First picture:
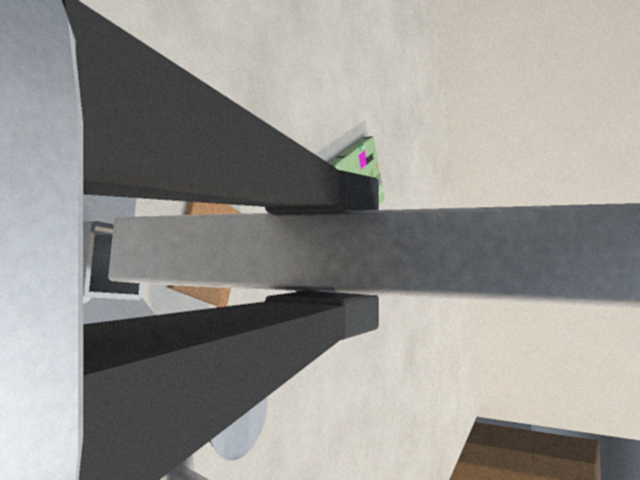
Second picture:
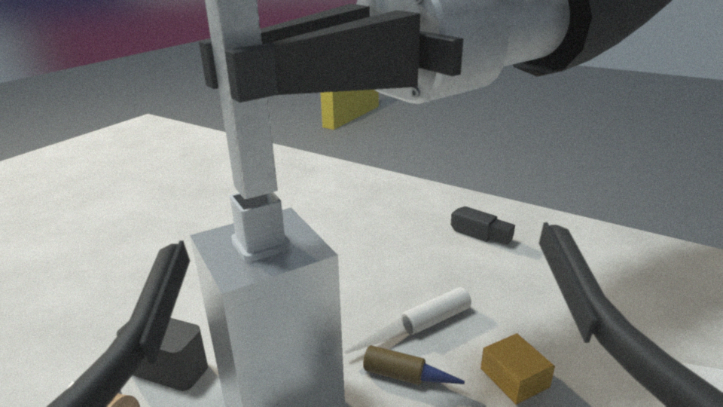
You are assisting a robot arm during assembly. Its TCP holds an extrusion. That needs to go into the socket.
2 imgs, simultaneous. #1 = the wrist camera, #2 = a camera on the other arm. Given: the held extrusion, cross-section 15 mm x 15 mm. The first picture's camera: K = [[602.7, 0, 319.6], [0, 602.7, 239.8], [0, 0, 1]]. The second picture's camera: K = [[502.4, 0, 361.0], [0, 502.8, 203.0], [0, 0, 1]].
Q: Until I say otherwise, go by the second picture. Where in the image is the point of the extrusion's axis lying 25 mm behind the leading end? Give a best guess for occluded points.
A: (248, 133)
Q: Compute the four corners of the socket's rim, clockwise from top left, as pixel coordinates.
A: (232, 195), (265, 187), (278, 200), (243, 210)
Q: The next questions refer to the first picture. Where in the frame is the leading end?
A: (135, 251)
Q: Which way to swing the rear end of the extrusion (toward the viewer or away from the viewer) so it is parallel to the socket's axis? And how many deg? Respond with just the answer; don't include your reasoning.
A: 0°
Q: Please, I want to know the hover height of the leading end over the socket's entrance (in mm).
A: 5.9
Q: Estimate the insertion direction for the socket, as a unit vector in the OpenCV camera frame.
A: [-0.87, 0.00, 0.50]
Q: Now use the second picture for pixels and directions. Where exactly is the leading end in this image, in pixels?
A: (255, 188)
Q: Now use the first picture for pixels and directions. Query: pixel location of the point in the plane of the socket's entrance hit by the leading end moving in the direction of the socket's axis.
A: (118, 251)
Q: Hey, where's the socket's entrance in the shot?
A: (117, 261)
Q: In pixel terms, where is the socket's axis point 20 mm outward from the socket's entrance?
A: (178, 263)
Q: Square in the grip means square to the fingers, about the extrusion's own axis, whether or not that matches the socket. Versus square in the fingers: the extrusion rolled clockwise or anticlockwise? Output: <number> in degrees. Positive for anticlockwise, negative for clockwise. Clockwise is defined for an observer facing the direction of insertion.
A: -7
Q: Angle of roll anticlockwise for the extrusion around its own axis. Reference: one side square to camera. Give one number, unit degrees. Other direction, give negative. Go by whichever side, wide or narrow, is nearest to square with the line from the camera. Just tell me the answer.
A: -6
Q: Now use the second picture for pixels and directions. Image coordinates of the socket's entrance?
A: (255, 198)
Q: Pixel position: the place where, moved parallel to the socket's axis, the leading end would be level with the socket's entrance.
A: (257, 200)
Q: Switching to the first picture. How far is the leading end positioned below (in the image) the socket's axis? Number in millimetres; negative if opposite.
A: -2.6
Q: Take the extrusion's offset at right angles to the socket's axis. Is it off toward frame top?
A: Yes
